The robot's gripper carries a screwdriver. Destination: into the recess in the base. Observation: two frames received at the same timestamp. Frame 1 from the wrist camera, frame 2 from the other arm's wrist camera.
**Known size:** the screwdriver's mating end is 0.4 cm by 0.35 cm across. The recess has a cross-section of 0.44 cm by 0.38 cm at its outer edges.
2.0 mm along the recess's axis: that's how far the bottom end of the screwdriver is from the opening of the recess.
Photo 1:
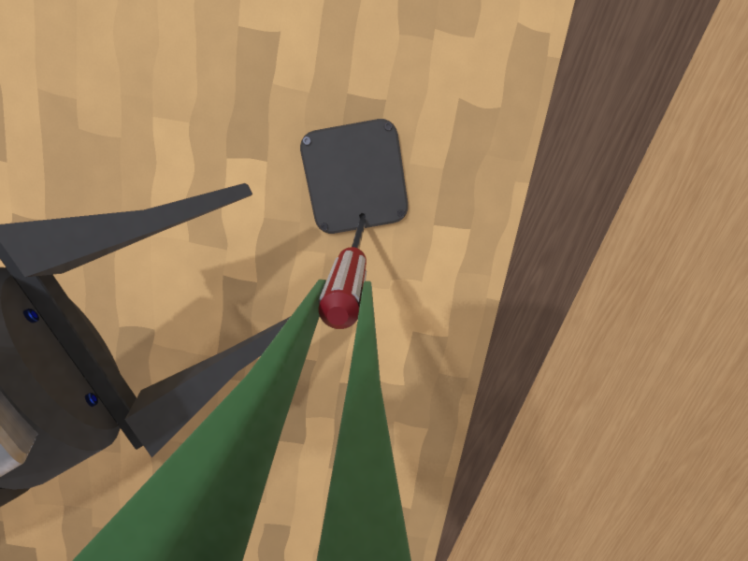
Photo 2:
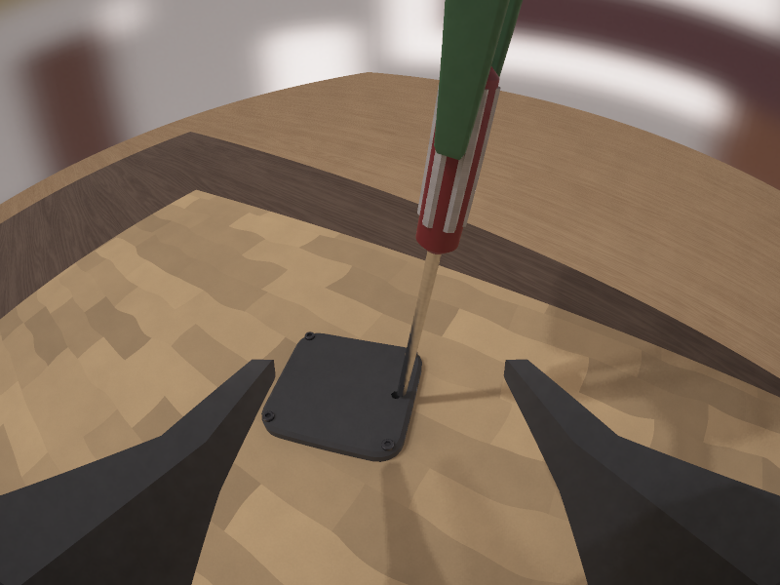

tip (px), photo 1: (362,220)
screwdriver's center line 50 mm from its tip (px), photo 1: (357,241)
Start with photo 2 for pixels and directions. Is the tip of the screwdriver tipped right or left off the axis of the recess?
left
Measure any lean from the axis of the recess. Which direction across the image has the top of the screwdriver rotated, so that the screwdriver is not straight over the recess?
Right
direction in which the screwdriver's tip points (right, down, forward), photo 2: [-0.10, 0.69, 0.72]
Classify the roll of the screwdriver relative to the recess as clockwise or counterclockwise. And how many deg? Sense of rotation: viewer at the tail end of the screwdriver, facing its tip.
Unclear from this view: somewhere between 28° clockwise and 3° counterclockwise. A closer look or another angle would help.
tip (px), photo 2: (401,393)
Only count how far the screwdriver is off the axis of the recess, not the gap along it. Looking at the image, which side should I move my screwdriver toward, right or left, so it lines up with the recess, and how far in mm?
Left, 2 mm
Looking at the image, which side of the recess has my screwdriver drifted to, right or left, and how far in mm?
Right, 2 mm
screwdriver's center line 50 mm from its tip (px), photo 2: (419,315)
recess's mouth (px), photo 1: (362,216)
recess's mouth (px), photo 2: (395,395)
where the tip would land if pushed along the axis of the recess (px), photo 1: (362,219)
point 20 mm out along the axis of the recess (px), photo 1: (361,218)
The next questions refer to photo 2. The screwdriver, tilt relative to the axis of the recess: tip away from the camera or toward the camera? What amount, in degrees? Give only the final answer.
away, 5°
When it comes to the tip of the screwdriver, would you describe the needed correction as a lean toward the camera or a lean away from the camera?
Toward
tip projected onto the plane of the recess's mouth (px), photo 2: (401,396)
